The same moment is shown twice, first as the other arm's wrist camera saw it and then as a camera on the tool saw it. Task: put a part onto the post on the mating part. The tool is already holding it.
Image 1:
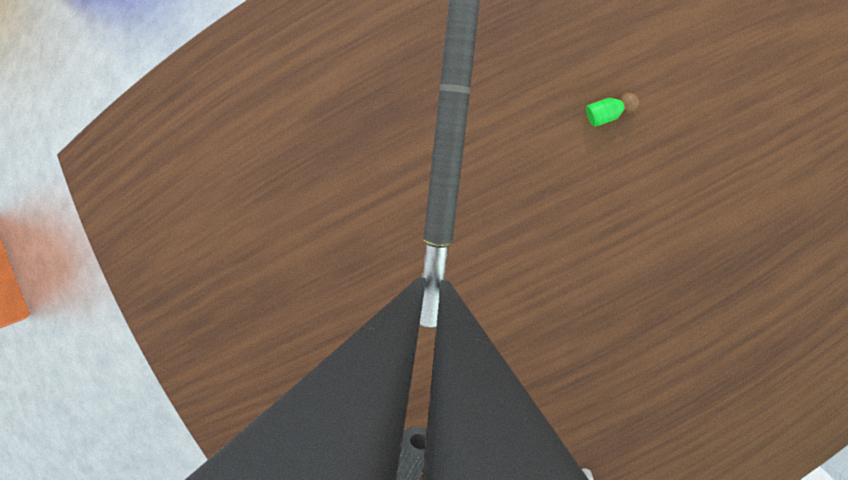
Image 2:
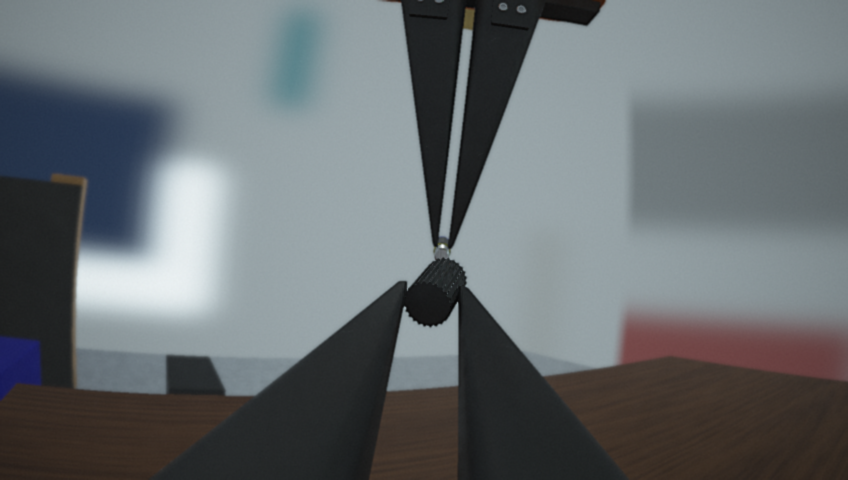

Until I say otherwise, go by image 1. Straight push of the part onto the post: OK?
Not yet. Swing the part's tail end 12° right and 15° towards the camera, pivoting on its leading end. Shift the part 2 mm left and 3 mm towards the camera. Then guide it straight on.
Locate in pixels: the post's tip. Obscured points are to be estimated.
(428, 324)
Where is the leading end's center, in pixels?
(419, 441)
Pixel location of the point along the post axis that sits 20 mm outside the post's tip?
(421, 377)
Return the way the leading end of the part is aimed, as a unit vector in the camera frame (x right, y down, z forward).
[0.29, -0.82, -0.49]
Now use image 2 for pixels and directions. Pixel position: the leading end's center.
(445, 278)
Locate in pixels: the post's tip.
(441, 255)
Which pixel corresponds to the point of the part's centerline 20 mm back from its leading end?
(429, 301)
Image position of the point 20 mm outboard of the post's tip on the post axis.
(441, 259)
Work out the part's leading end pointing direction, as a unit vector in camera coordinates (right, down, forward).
[0.28, -0.26, 0.92]
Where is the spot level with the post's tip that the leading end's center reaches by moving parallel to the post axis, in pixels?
(445, 263)
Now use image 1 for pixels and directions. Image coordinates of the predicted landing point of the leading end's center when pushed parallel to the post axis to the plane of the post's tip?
(434, 320)
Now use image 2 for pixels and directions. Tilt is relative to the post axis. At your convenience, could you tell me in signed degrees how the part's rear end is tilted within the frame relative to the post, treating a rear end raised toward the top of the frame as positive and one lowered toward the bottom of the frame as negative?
-13°
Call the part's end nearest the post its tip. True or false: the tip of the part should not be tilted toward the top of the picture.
True
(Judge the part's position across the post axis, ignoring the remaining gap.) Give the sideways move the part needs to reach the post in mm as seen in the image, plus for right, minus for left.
-2 mm
